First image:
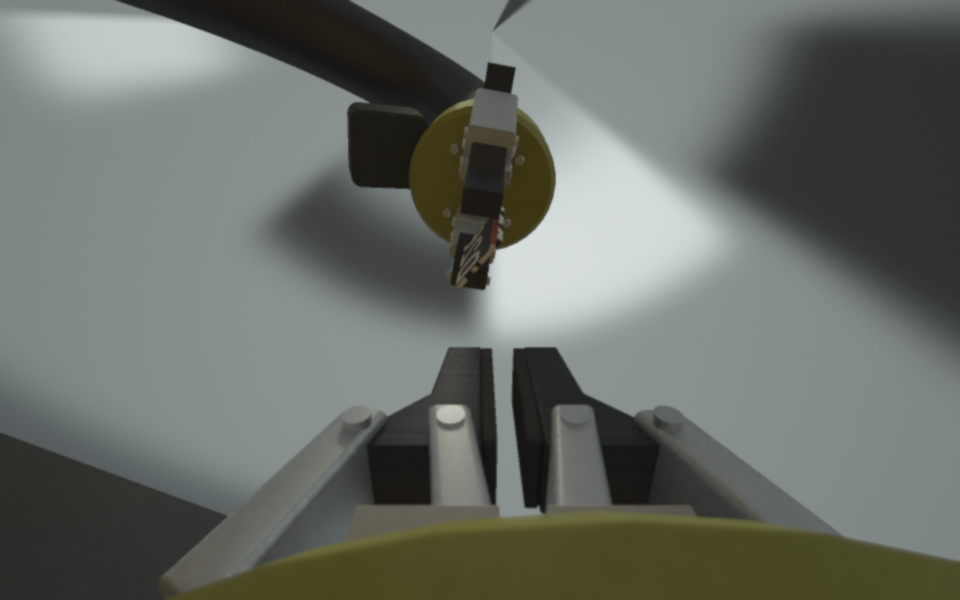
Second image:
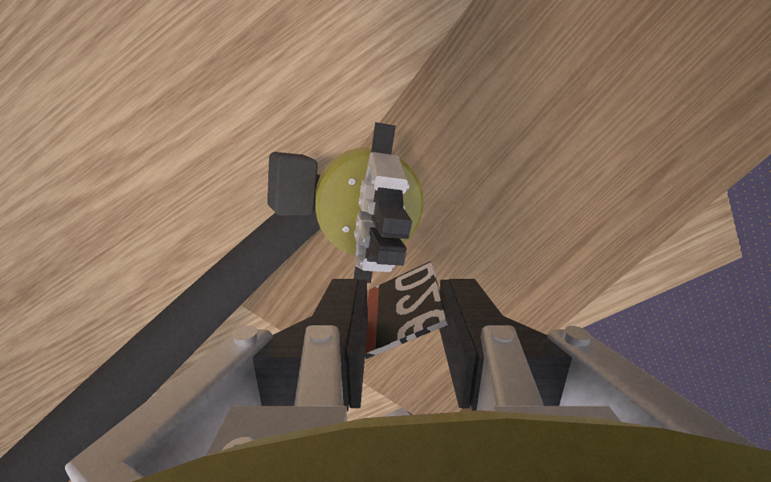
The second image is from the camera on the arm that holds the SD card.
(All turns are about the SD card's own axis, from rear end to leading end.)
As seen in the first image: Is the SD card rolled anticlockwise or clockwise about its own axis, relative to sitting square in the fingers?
Clockwise
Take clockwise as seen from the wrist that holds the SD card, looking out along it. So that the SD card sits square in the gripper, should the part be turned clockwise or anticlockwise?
Clockwise
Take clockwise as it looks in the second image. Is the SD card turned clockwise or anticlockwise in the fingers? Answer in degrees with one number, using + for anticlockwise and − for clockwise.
+29
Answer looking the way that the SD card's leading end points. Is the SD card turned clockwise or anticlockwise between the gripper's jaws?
Anticlockwise
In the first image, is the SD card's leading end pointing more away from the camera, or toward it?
Toward
